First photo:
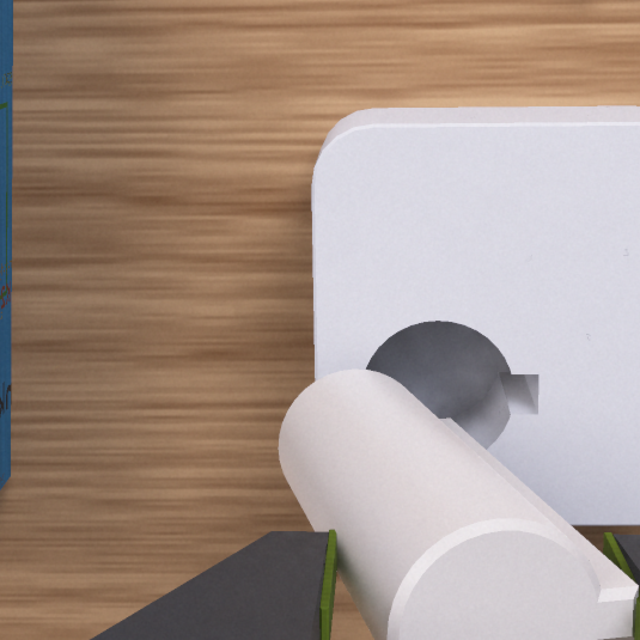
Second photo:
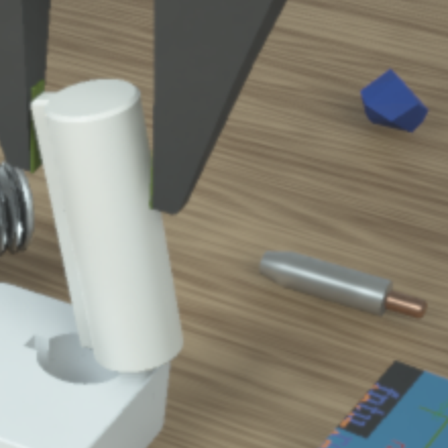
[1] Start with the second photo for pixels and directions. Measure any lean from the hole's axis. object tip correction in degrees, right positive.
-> -14
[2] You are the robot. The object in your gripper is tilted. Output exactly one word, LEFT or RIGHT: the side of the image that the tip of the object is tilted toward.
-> RIGHT
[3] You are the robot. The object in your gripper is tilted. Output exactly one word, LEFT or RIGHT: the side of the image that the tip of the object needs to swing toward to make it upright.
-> LEFT
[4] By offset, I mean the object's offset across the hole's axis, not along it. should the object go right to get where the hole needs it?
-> no
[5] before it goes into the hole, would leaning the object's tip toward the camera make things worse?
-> yes
